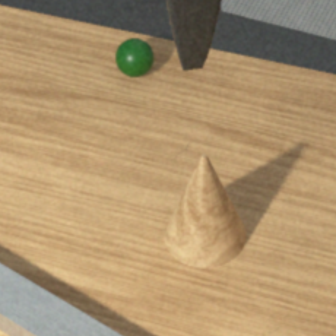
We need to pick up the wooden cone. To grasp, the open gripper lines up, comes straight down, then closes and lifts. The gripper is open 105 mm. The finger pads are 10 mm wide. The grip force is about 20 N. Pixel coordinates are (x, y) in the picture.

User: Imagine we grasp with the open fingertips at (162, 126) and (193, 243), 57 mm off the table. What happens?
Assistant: The fingers miss it, and close on air.
